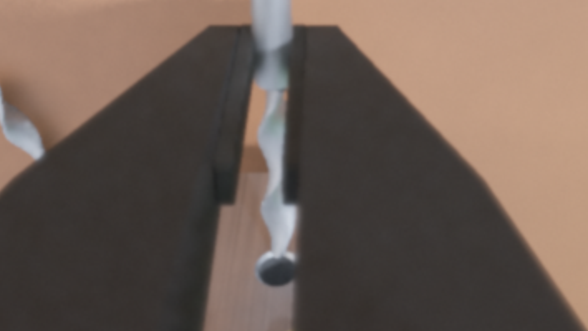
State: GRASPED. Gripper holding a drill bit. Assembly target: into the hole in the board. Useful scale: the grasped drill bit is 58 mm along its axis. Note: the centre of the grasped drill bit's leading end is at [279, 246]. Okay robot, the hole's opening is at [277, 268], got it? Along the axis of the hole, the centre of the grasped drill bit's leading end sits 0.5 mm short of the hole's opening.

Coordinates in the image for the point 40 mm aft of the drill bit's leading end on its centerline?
[272, 35]

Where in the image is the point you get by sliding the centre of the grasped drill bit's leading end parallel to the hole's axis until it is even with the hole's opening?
[279, 248]

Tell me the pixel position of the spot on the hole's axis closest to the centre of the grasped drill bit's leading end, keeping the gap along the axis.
[277, 266]

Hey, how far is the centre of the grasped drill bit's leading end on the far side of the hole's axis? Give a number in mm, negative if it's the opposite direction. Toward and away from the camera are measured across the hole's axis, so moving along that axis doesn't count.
4.2

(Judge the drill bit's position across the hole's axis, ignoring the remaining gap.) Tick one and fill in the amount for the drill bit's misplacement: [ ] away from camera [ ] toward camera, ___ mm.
Away from camera, 4.2 mm

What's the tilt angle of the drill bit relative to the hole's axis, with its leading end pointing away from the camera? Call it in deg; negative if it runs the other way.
-6.3

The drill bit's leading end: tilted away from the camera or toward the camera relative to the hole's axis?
toward

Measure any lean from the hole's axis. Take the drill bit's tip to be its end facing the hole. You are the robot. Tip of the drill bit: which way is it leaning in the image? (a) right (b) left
b

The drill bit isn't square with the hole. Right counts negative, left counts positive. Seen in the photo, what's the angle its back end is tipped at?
-3.6°

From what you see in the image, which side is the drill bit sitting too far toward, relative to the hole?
The right

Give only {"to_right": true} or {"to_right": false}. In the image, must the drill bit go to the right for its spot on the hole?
{"to_right": false}
